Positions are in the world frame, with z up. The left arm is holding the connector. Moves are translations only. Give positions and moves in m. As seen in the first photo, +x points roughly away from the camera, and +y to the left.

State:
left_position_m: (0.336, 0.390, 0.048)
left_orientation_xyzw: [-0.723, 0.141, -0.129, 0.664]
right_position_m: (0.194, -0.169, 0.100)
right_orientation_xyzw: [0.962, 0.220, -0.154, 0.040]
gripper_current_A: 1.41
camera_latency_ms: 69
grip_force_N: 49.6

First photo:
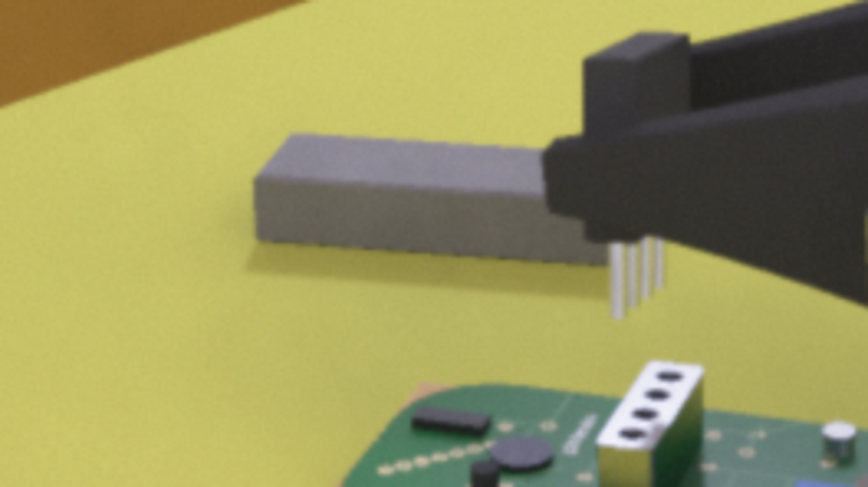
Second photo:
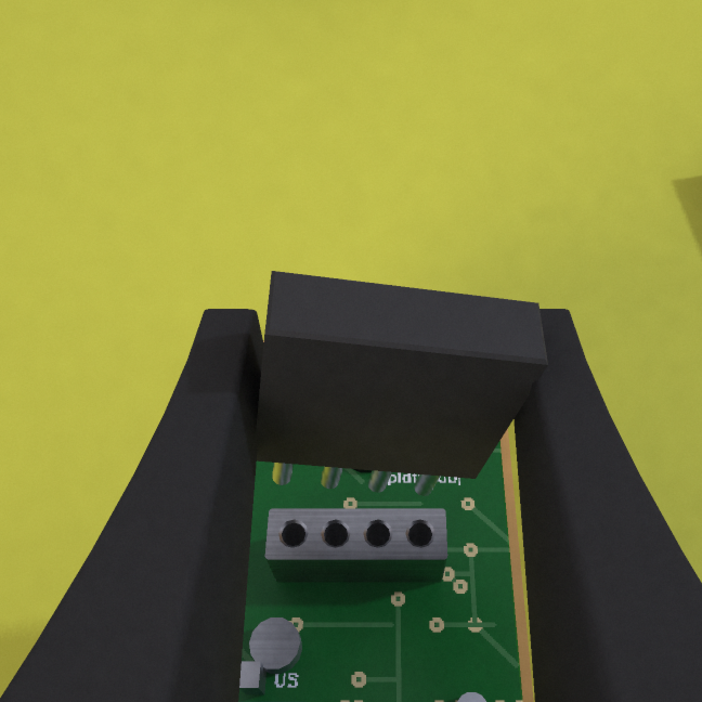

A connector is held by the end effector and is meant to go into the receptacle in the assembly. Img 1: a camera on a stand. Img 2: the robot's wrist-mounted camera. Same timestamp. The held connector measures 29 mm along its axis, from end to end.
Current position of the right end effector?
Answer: (0.194, -0.169, 0.100)
